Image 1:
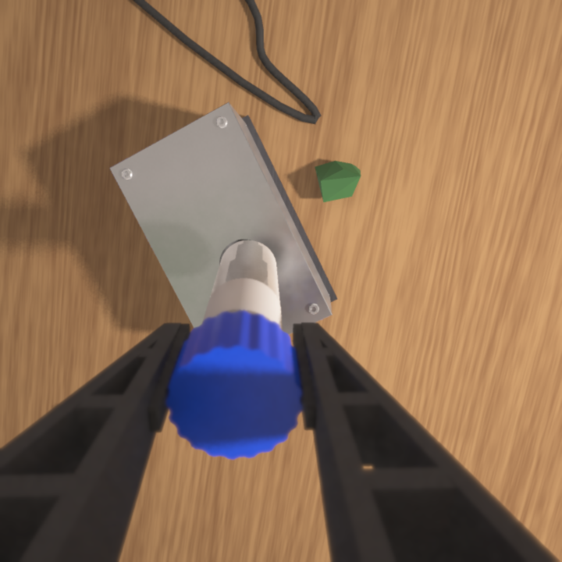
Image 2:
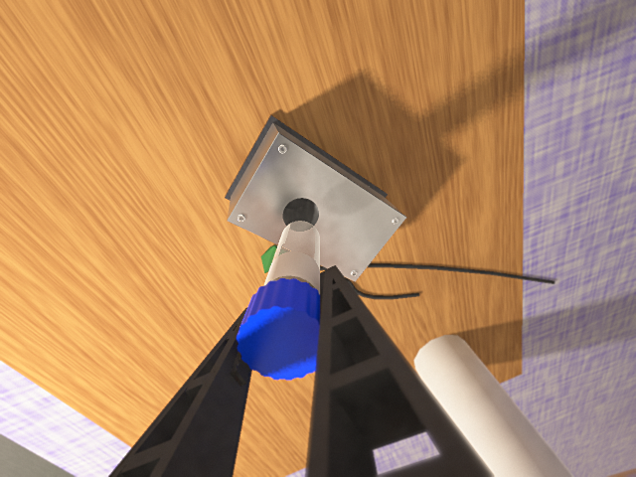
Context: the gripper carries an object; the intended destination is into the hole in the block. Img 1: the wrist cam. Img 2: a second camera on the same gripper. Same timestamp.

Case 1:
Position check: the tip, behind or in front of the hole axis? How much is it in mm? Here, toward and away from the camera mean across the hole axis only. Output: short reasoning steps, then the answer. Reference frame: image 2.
Tip at [300, 238], hole at [301, 215]
Gap along the axis ≈ 19.3 mm
Pushed straight in, it lands at [295, 222]
Its miss has a component of 4.7 px away from the viewer
Scale that way ≈ 1.65 px/mm
Offset = 4.7 / 1.65 = 2.8 mm
Answer: Behind, 2.8 mm
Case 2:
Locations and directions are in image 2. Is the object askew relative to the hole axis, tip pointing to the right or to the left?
Right
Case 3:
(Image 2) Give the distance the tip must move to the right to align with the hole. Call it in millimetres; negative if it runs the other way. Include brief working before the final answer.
Tip at [300, 238], hole at [301, 215]
Gap along the axis ≈ 19.3 mm
Pushed straight in, it lands at [295, 222]
Its miss has a component of 7.6 px to the left
Scale that way ≈ 1.82 px/mm
Offset = 7.6 / 1.82 = 4.2 mm
Answer: 4.2
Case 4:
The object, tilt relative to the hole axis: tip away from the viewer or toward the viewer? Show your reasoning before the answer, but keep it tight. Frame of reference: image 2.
Tip at [300, 238]
50 mm back along its center line: [291, 291]
If it were straight, that would be at [322, 304]
The difference has a component of 19.2 px toward the viewer
At about 2.24 px/mm, that's 19.2 / 2.24 = 8.6 mm
Its rear end leans asin(8.6 / 50) = 10° that way, so its tip points away from the viewer
Answer: Away
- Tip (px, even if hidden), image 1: [248, 266]
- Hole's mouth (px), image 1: [244, 264]
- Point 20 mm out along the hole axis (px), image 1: [234, 271]
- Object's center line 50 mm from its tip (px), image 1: [241, 335]
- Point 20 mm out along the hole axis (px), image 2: [307, 231]
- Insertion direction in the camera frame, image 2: [-0.20, -0.46, 0.86]
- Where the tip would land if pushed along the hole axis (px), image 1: [256, 260]
